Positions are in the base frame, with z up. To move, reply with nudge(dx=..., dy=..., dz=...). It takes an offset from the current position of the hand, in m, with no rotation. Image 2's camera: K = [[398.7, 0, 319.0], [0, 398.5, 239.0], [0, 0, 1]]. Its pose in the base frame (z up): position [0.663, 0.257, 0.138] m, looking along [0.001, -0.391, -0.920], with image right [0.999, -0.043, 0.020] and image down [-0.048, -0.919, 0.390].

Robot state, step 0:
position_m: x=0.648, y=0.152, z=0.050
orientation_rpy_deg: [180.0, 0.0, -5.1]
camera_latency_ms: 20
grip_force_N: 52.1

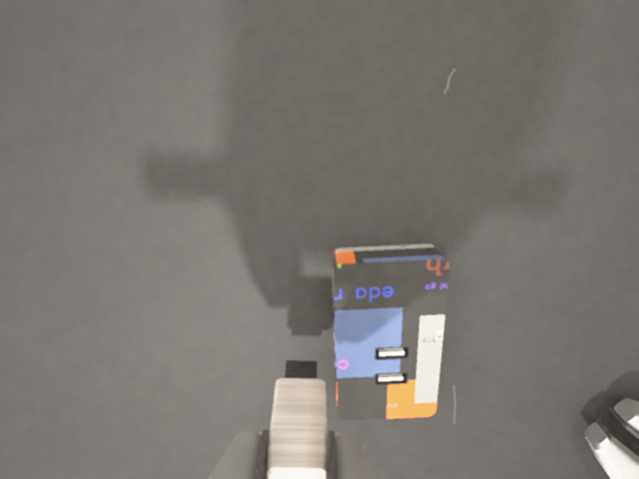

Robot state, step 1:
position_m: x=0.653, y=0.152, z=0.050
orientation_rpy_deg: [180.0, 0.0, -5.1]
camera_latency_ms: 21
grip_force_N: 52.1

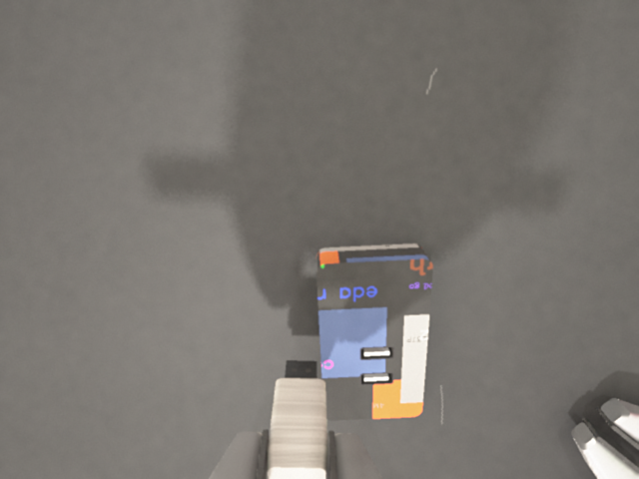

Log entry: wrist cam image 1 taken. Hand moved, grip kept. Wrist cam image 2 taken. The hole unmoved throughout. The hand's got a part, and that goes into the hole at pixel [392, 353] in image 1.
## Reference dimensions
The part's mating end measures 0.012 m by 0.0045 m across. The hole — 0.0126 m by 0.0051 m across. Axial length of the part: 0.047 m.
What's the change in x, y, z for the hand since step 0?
x=0.005, y=0.000, z=0.000

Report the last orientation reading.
[180.0, 0.0, -5.1]
